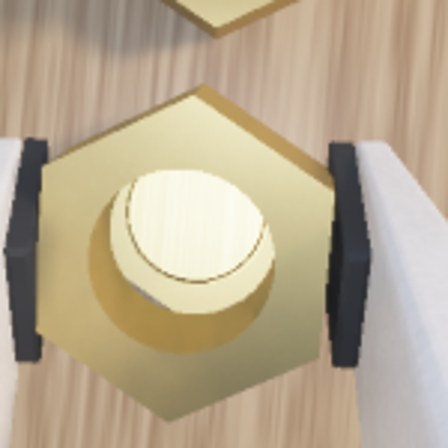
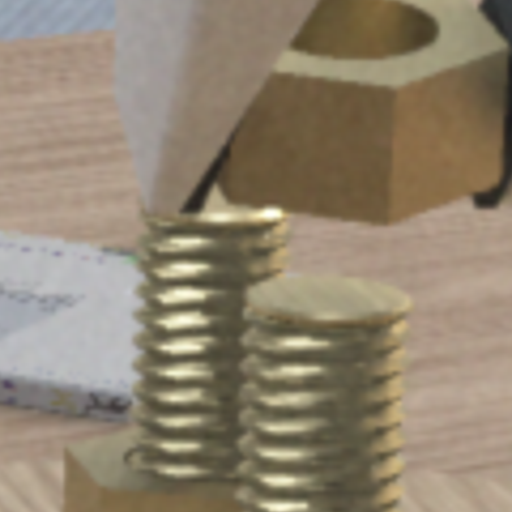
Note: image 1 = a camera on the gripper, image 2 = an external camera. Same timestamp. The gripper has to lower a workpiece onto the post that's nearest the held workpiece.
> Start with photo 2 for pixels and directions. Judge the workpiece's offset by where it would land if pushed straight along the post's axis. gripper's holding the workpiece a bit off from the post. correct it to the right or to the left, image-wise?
to the left
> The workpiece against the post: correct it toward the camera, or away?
away
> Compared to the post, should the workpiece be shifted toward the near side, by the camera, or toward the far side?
Toward the far side, 1.6 mm.
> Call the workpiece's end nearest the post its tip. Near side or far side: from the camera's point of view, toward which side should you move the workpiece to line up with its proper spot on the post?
Far side
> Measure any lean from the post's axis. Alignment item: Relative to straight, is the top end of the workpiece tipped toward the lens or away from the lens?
The top end is tipped 10° toward the lens.
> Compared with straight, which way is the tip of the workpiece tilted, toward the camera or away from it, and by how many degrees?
Away from the camera, 10°
